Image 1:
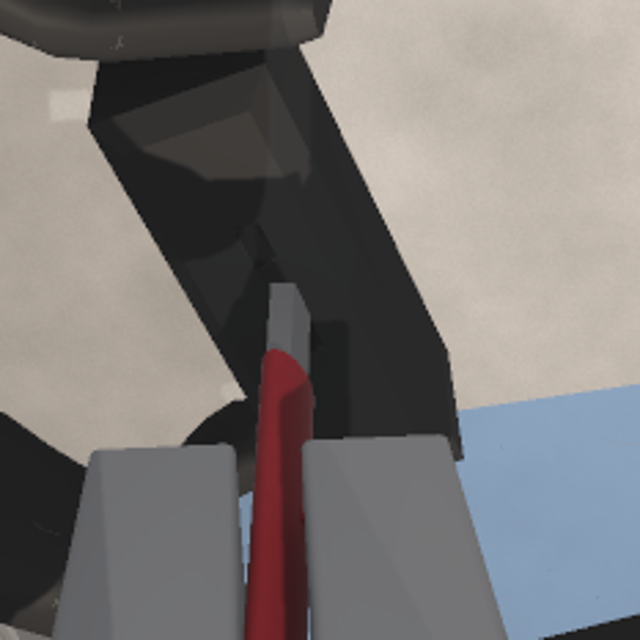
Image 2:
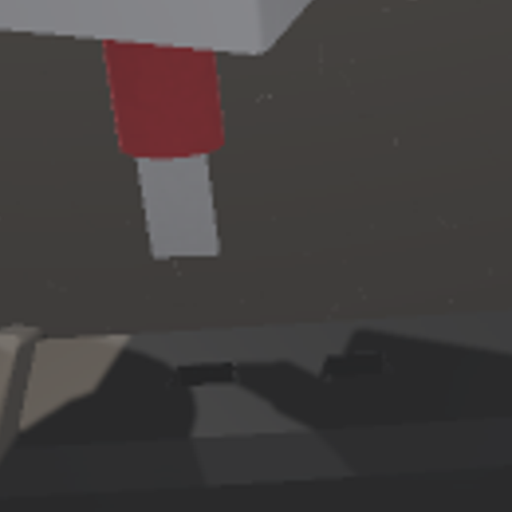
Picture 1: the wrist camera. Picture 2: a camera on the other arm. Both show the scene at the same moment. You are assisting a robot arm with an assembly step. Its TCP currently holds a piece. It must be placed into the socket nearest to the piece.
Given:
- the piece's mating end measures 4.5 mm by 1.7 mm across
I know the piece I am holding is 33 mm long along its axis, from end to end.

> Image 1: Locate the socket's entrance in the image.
(256, 245)

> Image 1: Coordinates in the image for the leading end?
(291, 300)

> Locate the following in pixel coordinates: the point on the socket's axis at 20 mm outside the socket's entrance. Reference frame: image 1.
(254, 430)

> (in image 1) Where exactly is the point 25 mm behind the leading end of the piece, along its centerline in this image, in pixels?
(278, 581)

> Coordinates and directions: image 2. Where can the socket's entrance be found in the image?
(204, 373)

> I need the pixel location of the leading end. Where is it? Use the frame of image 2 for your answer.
(187, 248)

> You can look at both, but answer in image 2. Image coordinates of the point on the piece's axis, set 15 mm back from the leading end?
(159, 53)

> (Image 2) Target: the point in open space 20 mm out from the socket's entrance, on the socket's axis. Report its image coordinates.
(165, 119)

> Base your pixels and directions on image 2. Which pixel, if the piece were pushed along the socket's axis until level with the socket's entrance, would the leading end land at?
(202, 344)

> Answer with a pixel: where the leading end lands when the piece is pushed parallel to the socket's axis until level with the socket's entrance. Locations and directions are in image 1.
(290, 231)

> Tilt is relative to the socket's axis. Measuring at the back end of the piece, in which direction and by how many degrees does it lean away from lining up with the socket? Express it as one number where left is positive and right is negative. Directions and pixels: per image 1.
+3°

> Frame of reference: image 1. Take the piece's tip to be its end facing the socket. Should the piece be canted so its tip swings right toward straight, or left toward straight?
Left

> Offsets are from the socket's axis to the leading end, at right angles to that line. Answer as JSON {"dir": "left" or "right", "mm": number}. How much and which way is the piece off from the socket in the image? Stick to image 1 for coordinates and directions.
{"dir": "right", "mm": 3}

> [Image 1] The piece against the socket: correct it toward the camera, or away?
away

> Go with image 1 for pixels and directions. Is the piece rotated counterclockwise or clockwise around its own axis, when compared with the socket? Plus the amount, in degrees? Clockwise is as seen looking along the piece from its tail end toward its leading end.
Clockwise, 2 deg
